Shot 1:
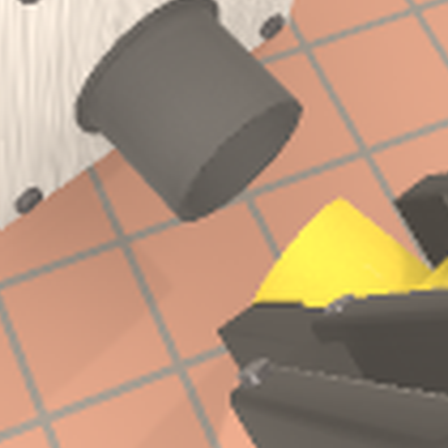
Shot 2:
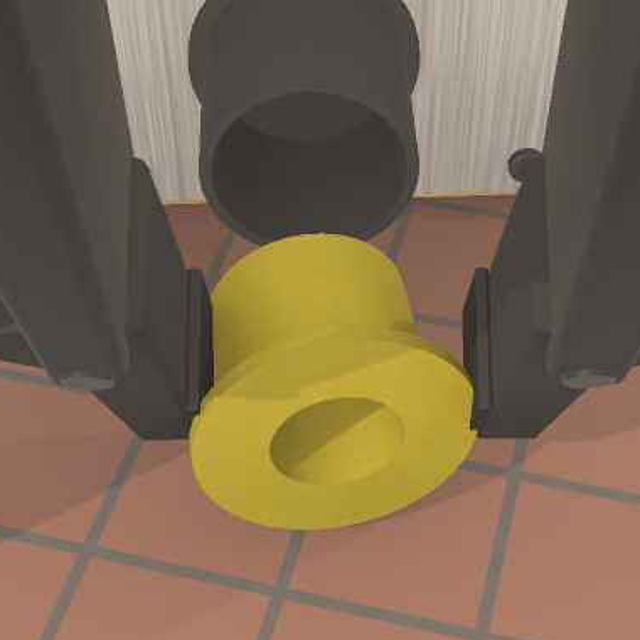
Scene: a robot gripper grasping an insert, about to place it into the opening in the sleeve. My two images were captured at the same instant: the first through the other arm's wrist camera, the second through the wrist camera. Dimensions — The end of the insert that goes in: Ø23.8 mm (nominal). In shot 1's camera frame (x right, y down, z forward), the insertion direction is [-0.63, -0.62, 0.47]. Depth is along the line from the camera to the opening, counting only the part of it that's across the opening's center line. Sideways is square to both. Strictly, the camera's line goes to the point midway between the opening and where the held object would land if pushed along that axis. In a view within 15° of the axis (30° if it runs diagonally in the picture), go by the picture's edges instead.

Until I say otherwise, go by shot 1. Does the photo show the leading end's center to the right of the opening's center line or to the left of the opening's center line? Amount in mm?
Left, 3.9 mm
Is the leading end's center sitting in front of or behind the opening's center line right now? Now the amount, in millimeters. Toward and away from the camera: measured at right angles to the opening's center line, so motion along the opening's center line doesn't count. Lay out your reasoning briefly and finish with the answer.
Shot 1: leading end at (297, 256), opening at (240, 161)
Shot 2: leading end at (307, 308), opening at (309, 173)
Let g be the gap along the axis, d the offset away from shot 1's camera, and s the offset to the right in shot 1
s ≈ -3.9 mm
In shot 1 it looks 17.1 mm out along the axis: 0.96 g + 0.28 d = 17.1
In shot 2 it looks 15.9 mm out along the axis: 0.64 g + 0.71 d - 0.3 s = 15.9
Solving: g = 16.0 mm, d = 6.4 mm
Answer: Behind, 6.4 mm
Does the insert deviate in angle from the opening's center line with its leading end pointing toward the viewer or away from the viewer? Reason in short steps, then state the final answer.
If it were straight, the insert would be seen about 77° from end-on
It's seen about 80° from end-on
Its back end leans 80 - 77 = 3° away from the viewer, so its leading end points toward the viewer
Answer: Toward
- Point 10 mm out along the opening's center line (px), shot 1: (283, 205)
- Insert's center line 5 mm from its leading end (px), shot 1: (322, 277)
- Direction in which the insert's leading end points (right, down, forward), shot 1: [-0.73, -0.55, 0.41]
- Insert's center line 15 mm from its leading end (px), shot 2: (328, 401)
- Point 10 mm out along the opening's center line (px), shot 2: (312, 228)
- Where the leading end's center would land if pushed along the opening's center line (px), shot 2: (303, 219)
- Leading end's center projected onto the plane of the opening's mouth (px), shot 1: (231, 186)
